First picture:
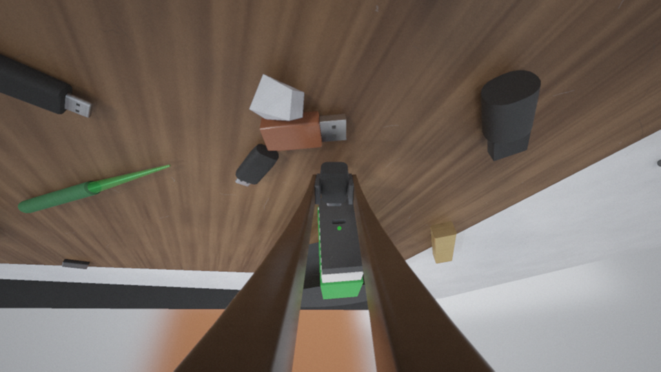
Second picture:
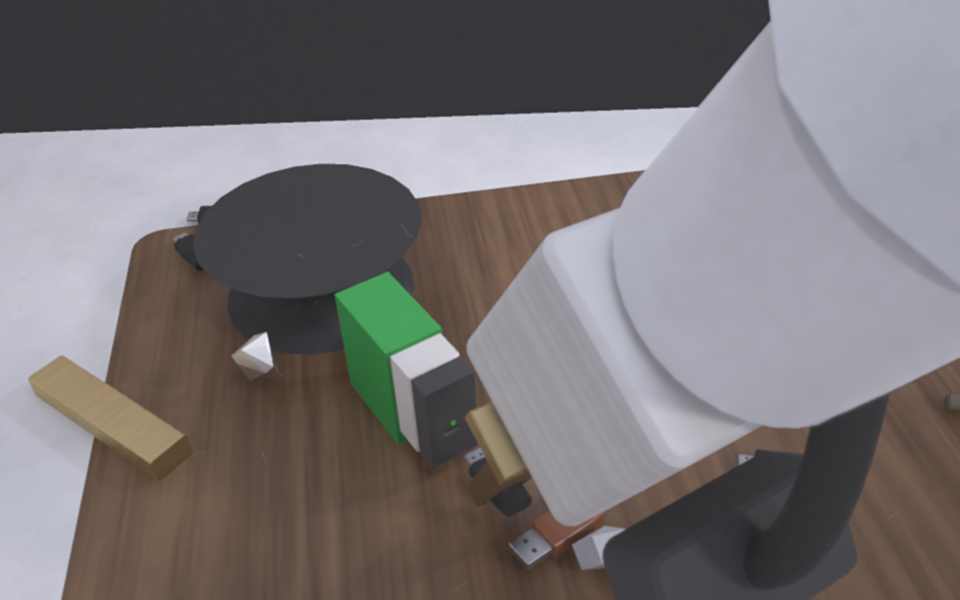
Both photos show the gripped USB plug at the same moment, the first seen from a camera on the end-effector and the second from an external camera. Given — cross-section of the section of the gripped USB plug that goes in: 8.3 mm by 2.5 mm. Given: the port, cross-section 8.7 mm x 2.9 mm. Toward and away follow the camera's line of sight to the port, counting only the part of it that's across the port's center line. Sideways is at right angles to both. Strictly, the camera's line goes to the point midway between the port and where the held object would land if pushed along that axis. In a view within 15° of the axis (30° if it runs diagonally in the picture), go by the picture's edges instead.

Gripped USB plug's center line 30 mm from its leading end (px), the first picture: (334,170)
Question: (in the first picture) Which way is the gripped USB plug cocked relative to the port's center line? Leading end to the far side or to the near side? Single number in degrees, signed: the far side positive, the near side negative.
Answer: 0
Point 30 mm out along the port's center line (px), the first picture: (339,193)
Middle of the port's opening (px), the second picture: (453,429)
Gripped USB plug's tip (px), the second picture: (472,452)
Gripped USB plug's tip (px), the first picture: (334,204)
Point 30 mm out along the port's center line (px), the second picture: (495,478)
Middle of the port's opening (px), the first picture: (338,221)
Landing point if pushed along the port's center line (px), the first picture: (334,213)
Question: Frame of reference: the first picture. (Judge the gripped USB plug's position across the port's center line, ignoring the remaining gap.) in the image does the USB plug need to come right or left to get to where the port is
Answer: right
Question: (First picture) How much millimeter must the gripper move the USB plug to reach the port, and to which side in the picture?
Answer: 2.7 mm to the right
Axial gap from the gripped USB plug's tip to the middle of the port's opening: 10.3 mm
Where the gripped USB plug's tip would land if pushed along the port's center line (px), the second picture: (458,436)
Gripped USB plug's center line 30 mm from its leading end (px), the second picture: (515,502)
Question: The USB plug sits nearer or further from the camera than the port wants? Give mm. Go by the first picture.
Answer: Further, 5.7 mm.
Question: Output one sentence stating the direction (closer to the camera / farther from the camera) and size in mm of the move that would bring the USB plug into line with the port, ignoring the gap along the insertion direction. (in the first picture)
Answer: Move it 5.7 mm closer to the camera.
